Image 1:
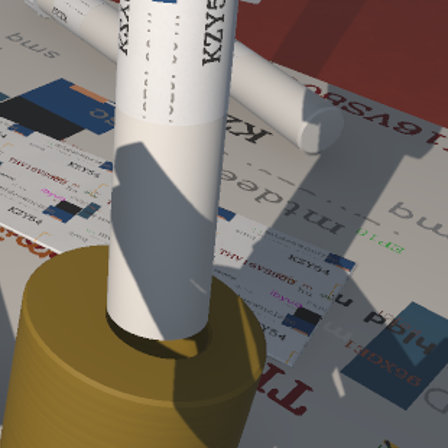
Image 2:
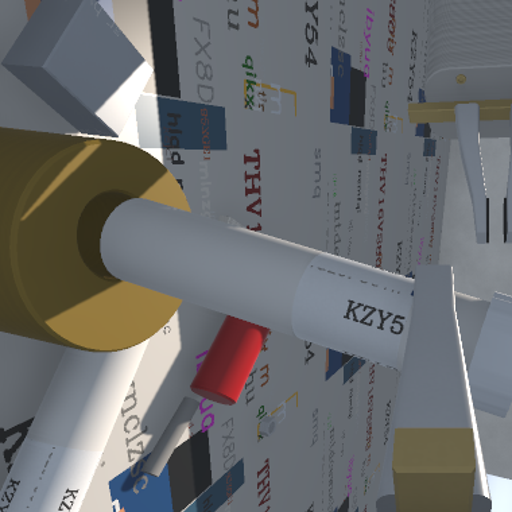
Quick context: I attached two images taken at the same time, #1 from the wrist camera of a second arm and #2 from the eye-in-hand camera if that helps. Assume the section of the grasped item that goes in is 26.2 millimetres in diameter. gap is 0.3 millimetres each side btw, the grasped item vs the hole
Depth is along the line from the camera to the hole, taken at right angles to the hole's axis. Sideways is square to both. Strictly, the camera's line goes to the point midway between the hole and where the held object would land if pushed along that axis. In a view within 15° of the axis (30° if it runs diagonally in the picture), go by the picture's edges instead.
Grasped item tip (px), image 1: (156, 312)
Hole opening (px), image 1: (158, 322)
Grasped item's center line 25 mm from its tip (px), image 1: (162, 233)
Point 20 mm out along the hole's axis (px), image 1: (172, 263)
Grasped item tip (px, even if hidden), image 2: (133, 239)
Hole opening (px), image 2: (119, 236)
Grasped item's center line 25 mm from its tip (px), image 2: (204, 261)
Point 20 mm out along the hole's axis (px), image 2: (174, 246)
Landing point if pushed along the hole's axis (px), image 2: (123, 237)
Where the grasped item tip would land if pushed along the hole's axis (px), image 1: (153, 323)

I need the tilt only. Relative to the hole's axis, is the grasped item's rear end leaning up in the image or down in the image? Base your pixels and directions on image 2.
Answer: Down

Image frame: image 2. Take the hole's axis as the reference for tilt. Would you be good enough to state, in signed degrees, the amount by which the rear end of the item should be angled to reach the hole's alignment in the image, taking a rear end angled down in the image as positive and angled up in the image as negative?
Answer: -7.2°

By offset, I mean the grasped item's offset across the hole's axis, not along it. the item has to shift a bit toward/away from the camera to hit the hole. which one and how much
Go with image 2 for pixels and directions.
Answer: toward, 1.5 mm

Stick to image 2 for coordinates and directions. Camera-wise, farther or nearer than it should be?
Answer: Farther

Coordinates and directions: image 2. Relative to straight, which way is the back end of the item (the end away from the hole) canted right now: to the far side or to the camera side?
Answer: Far side

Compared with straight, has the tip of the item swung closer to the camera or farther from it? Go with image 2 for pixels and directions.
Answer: closer

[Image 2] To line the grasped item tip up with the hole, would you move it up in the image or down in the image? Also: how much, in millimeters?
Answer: 0.0 mm
